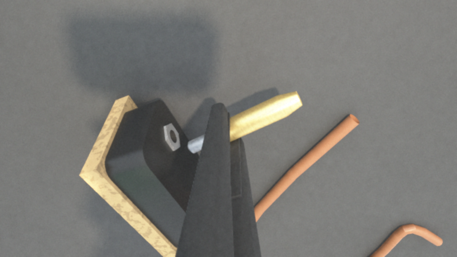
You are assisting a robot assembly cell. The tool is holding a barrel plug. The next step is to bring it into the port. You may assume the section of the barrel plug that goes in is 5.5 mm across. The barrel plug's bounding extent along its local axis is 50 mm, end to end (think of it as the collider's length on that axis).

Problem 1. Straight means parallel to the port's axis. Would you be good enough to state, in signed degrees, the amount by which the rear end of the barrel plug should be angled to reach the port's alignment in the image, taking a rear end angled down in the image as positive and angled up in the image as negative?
+6°

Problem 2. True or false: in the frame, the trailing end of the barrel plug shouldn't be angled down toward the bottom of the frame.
False

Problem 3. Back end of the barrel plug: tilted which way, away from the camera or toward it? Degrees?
Toward the camera, 4°

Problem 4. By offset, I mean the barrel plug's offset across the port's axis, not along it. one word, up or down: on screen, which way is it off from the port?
down
